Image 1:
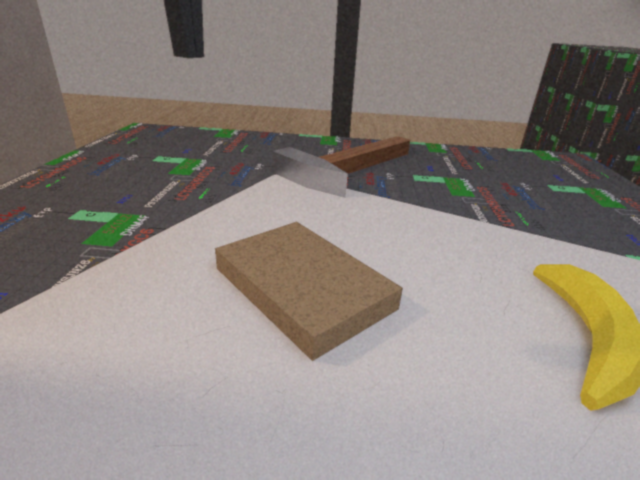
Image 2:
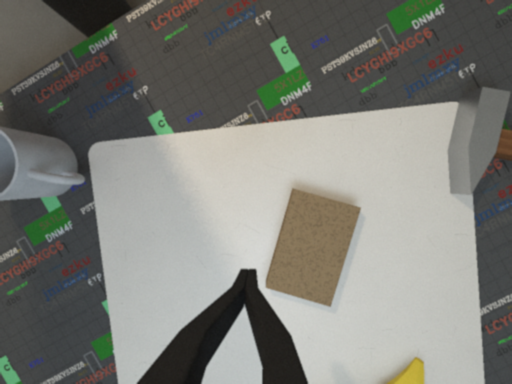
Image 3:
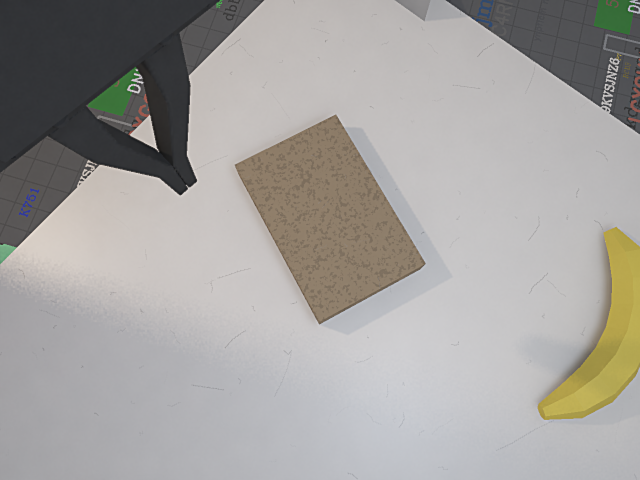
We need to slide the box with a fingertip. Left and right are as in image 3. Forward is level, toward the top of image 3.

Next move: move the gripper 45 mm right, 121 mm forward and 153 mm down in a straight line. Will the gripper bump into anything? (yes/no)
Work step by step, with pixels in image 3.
Path of the gripper's tip: (180, 179) to (301, 99)
Height above the table: 168 mm to 15 mm
Nothing is in the way.
Answer: no
